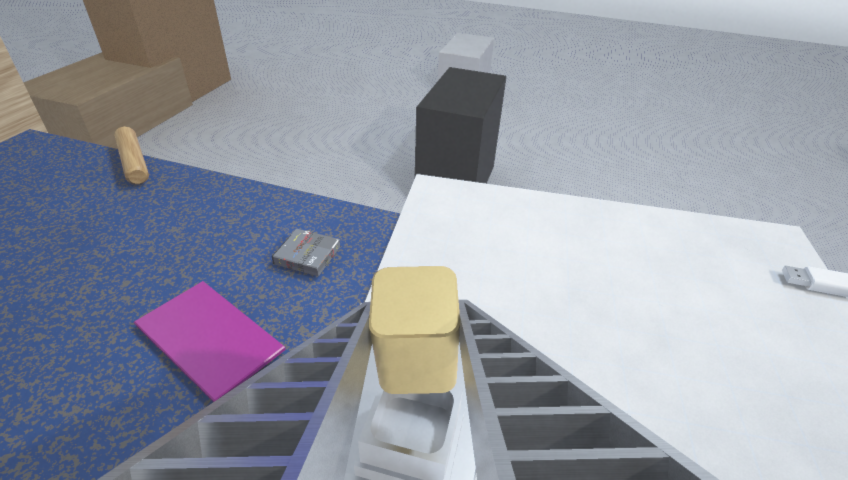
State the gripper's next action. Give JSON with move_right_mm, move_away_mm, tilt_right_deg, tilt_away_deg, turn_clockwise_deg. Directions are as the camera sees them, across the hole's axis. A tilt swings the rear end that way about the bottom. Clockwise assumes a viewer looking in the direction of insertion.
{"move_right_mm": -0.9, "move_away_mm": -4.8, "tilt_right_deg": 3, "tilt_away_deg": 7, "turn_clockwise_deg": 15}
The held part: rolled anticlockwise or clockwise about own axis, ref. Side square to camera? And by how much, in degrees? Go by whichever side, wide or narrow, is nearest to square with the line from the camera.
3° clockwise
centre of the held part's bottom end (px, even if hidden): (417, 358)
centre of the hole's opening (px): (413, 412)
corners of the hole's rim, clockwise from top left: (389, 374), (456, 390), (440, 457), (365, 437)
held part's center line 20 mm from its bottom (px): (416, 329)
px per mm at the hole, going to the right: 2.5
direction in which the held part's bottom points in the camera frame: [0.02, 0.70, 0.72]
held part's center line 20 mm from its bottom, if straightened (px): (419, 323)
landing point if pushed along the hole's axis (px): (416, 402)
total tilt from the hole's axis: 7°
